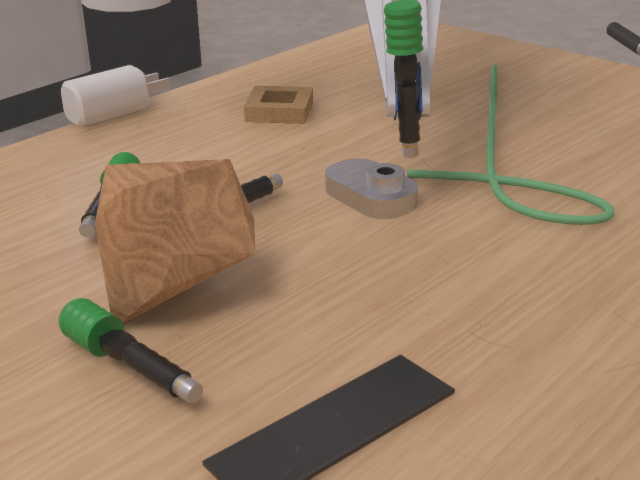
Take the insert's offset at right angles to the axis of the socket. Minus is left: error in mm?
11.4 mm
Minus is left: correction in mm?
-11.4 mm
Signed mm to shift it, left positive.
11.4 mm
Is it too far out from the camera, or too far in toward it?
Too far in toward the camera, 5.8 mm.
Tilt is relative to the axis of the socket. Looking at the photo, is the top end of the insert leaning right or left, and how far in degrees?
Left, 5°
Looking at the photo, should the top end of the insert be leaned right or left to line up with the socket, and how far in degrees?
Right, 5°
